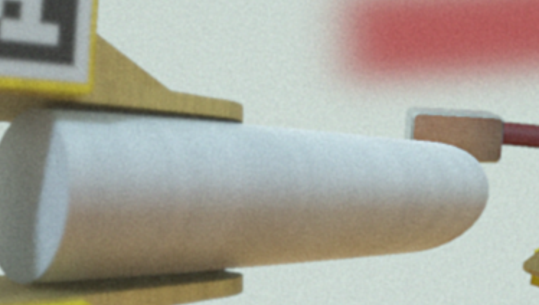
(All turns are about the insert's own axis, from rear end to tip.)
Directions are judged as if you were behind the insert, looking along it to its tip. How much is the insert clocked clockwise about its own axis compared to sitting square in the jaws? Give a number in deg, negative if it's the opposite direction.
-7
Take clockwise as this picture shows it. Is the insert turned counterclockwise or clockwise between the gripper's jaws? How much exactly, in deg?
7 degrees counterclockwise
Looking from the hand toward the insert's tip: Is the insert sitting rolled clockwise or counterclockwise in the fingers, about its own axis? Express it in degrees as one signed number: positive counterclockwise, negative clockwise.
7
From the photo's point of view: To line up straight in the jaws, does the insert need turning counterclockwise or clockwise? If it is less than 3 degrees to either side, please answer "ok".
Clockwise
